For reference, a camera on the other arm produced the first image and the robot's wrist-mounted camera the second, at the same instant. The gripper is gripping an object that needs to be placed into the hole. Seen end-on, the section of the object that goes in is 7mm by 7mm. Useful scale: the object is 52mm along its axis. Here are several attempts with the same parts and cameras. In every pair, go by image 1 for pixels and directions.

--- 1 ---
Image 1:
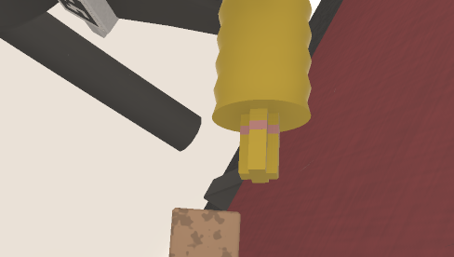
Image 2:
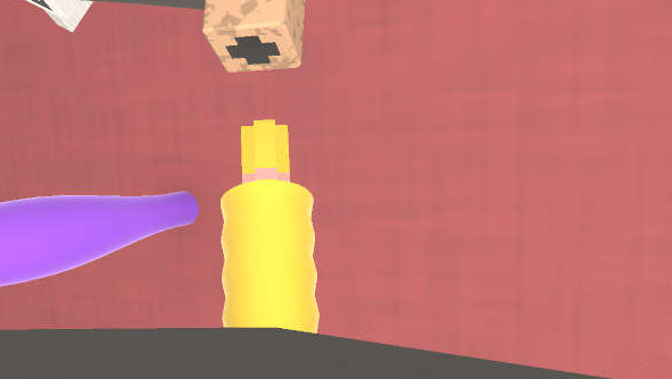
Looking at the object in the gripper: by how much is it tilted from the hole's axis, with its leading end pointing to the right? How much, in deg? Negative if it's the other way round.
0

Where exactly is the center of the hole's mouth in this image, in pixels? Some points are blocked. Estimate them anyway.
(205, 215)

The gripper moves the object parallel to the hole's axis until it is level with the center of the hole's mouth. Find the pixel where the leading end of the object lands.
(256, 219)

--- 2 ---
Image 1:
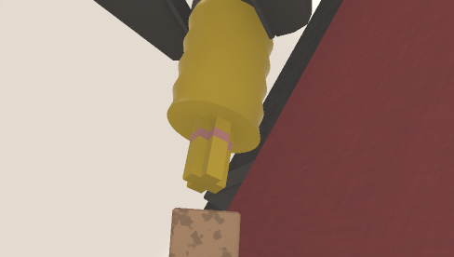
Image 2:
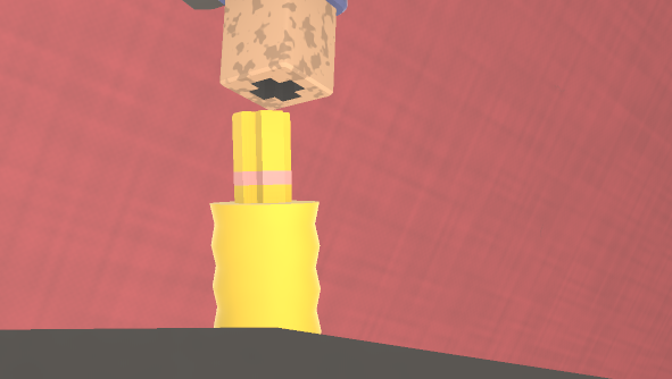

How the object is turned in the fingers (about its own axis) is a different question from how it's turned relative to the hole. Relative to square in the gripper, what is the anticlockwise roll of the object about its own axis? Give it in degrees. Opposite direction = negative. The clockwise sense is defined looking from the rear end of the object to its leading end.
-26

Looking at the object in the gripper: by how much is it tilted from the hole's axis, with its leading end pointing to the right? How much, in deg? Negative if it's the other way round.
-6

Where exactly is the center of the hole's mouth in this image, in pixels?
(205, 215)

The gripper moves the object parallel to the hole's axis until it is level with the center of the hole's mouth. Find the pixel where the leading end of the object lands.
(201, 211)

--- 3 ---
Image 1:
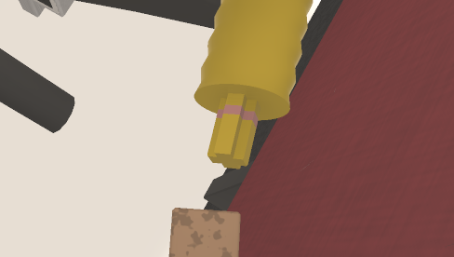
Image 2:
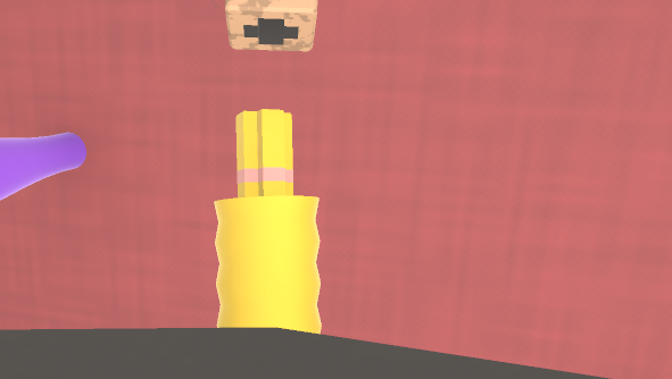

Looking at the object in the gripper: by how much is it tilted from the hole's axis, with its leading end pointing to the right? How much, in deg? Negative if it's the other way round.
-10

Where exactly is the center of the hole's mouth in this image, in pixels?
(205, 215)

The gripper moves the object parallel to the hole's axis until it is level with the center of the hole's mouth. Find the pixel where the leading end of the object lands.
(223, 216)
